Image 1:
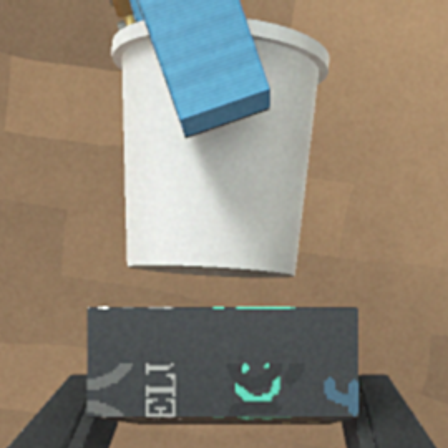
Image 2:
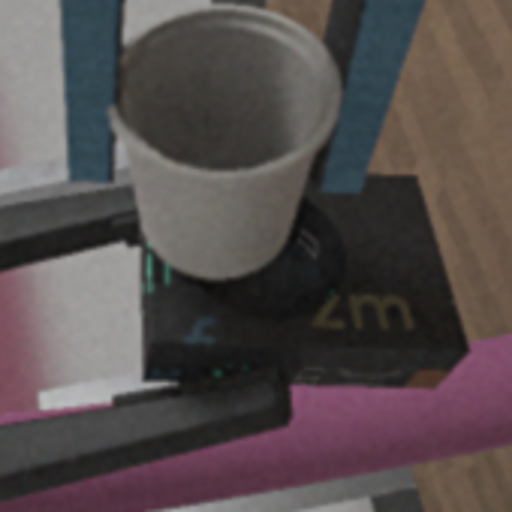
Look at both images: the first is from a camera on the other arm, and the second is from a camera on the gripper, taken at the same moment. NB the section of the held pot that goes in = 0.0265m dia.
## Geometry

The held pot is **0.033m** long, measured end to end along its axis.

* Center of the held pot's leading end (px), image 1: (211, 271)
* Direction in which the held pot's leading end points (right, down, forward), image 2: [0.07, 0.56, 0.83]
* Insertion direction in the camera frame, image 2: [-0.06, 0.60, 0.80]
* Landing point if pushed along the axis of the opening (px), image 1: (211, 318)
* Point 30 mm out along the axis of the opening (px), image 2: (304, 137)
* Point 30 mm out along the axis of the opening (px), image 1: (226, 152)
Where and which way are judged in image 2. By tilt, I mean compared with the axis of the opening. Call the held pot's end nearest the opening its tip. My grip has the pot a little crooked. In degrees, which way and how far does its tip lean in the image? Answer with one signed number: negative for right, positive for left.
-6.5°
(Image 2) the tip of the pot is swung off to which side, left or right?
right
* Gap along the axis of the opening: 0.0074 m
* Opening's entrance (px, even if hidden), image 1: (225, 326)
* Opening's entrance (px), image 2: (263, 246)
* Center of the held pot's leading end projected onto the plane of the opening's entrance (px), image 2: (208, 237)
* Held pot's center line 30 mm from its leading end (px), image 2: (220, 99)
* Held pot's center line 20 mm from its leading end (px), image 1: (217, 142)
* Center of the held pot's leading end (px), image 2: (215, 213)
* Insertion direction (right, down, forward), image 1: [0.00, 1.00, -0.03]
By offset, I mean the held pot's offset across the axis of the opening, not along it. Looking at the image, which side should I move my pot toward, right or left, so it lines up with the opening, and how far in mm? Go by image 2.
Right, 10.1 mm
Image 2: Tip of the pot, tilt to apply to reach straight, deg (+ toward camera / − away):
5.6°
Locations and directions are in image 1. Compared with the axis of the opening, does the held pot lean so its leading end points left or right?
Left
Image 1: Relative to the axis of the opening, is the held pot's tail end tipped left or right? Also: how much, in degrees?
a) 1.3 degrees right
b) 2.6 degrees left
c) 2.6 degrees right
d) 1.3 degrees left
c
